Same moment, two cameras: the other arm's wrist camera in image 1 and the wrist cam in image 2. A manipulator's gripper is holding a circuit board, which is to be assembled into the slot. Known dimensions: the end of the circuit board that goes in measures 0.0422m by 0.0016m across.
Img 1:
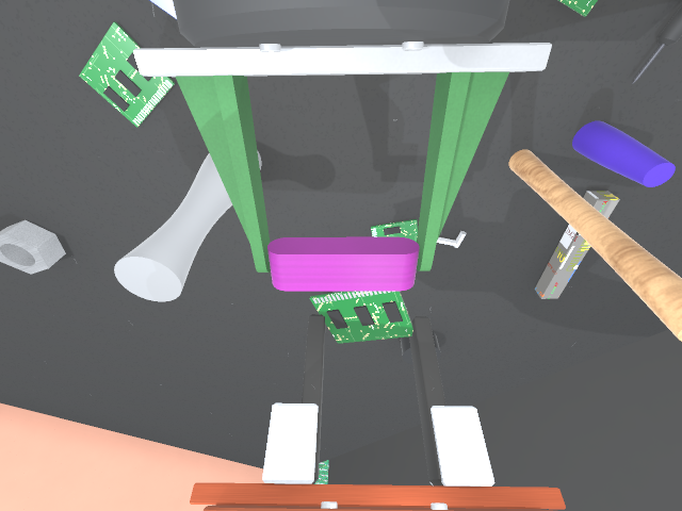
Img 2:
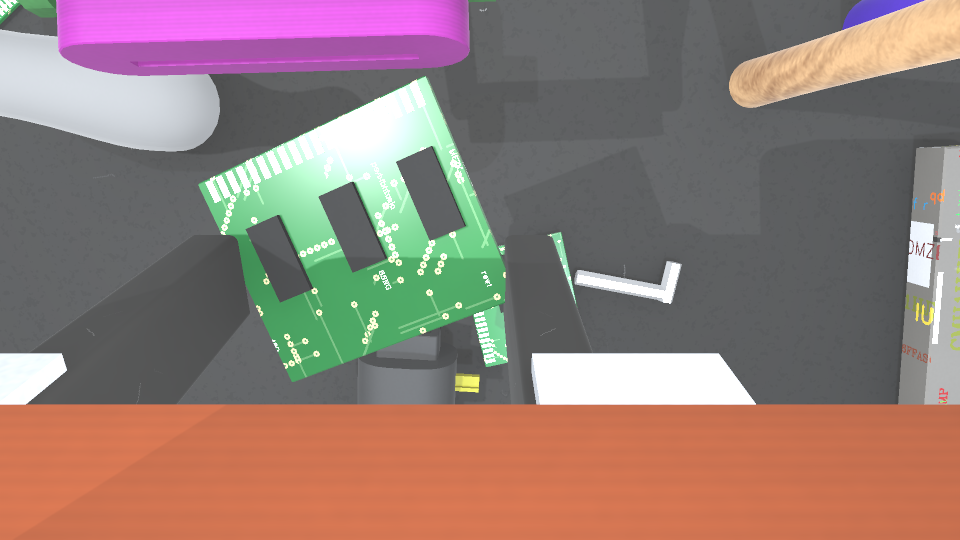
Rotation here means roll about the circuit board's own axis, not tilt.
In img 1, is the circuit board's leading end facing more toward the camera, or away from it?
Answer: toward

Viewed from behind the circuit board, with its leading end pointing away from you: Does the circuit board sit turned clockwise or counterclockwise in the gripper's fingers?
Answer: counterclockwise

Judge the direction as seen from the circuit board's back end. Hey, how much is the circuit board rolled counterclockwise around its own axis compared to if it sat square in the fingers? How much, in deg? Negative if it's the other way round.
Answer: 9
